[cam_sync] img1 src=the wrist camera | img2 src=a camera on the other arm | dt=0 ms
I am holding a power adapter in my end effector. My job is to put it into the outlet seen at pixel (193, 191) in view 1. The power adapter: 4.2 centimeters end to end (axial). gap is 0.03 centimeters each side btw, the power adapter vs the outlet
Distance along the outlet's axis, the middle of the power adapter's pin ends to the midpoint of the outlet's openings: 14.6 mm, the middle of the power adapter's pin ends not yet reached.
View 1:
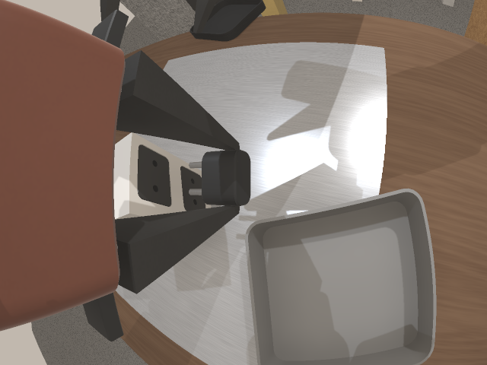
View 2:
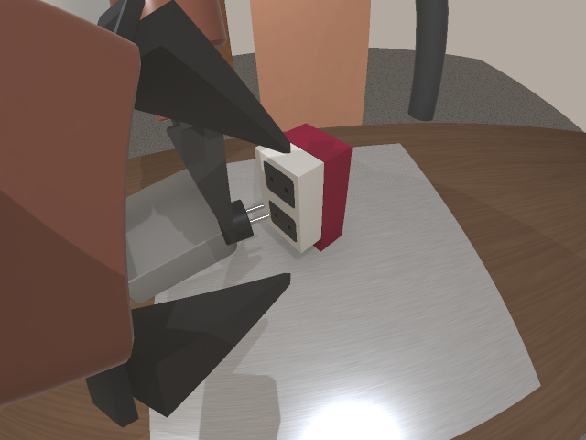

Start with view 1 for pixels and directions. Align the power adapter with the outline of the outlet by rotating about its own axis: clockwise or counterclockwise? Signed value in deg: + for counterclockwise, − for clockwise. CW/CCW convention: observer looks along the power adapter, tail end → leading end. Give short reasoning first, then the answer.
Across its leading end, its midline runs from (190, 194) to (190, 162)
Matched to the outlet, that would run from (187, 194) to (192, 163)
So it's rolled about 16° counterclockwise
Final answer: -16
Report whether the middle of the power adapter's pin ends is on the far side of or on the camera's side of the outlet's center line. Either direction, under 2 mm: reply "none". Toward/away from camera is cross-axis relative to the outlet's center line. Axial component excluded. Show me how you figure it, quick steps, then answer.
View 1: leading end at (190, 178), outlet at (193, 191)
View 2: leading end at (266, 210), outlet at (282, 221)
Let g be the gap along the axis, d the offset away from view 1's camera, and s the offset downward in view 1
s ≈ -10.3 mm
In view 1 it looks 0.6 mm out along the axis: 0.85 g + 0.52 d + 0.02 s = 0.6
In view 2 it looks -15.4 mm across the axis (down is positive): 0.9 d - 0.44 s = -15.4
Solving: g = 14.5 mm, d = -22.1 mm
Final answer: Camera's side
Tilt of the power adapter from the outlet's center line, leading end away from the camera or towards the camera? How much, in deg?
Away, 7°
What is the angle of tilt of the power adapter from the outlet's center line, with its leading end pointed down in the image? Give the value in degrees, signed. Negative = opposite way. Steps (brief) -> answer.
Leading end at (190, 178)
30 mm back along its center line: (227, 178)
If it were straight, that would be at (226, 163)
The difference has a component of 13.7 px down in the image
At about 1.53 px/mm, that's 13.7 / 1.53 = 9.0 mm
Its tail end leans asin(9.0 / 30) = 17° that way, so its leading end points up in the image
Final answer: -17
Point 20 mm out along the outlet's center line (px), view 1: (213, 183)
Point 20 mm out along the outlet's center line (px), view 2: (265, 232)
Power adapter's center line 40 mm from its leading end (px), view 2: (222, 225)
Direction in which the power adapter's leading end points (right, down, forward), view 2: [0.92, -0.33, 0.20]
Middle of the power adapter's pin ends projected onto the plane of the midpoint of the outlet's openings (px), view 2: (279, 202)
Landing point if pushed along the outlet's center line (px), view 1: (174, 184)
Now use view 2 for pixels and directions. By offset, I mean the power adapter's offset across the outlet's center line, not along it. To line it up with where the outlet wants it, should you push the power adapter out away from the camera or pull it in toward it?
Push out
